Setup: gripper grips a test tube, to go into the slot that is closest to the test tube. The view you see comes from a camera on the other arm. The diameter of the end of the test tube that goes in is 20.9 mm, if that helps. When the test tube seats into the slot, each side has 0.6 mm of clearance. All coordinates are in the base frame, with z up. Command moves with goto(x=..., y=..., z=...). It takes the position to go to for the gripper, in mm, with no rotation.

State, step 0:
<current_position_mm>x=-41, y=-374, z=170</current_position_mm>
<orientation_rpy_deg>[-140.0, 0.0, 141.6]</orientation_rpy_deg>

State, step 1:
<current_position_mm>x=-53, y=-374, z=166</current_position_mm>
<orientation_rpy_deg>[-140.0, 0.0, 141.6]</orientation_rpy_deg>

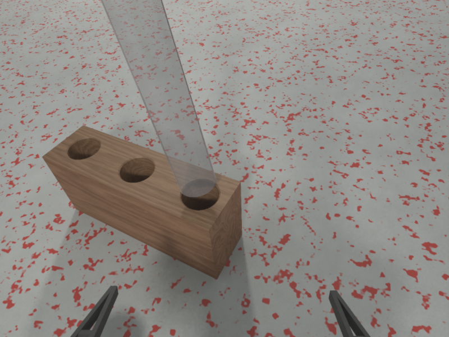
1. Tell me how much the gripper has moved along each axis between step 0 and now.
x=-12, y=0, z=-4

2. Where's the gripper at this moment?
x=-53, y=-374, z=166

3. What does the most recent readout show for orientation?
[-140.0, 0.0, 141.6]

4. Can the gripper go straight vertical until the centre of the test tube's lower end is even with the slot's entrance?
goto(x=-53, y=-374, z=158)

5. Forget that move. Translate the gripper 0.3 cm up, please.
goto(x=-53, y=-374, z=169)
